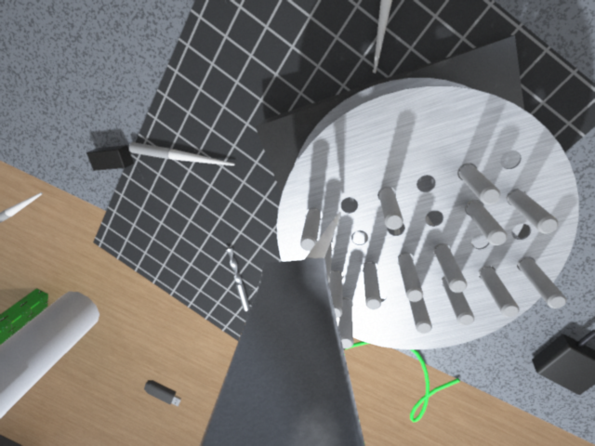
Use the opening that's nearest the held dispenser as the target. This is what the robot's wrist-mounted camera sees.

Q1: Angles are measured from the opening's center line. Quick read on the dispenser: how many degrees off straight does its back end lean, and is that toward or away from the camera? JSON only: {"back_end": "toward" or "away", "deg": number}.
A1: {"back_end": "away", "deg": 2}

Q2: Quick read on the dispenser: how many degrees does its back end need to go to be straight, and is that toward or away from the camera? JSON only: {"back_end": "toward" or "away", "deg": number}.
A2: {"back_end": "toward", "deg": 2}

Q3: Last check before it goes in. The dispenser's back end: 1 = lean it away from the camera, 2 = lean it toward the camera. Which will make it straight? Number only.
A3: 2

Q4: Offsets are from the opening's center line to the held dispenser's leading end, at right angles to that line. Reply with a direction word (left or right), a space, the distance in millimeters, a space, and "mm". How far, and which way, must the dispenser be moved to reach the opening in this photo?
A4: right 4.9 mm

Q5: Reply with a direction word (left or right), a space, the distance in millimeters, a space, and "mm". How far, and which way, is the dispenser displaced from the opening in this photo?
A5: left 4.9 mm

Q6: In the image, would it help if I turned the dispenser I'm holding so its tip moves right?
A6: No

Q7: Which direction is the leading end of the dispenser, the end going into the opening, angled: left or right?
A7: right
